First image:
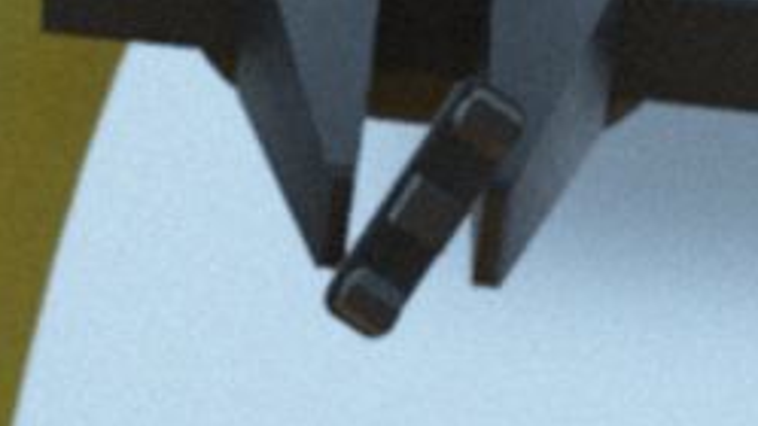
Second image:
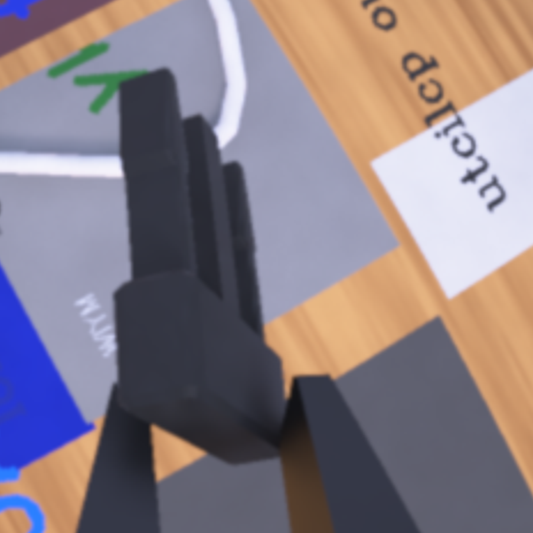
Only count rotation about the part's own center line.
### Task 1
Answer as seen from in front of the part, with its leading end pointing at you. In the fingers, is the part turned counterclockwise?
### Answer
no
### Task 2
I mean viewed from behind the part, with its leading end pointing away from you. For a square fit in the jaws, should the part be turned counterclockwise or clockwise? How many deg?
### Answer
27° clockwise
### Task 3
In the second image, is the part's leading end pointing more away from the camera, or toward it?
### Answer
away
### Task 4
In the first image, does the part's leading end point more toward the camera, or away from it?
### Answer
toward
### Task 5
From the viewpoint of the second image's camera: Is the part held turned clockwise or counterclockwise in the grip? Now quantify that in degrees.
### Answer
27° counterclockwise
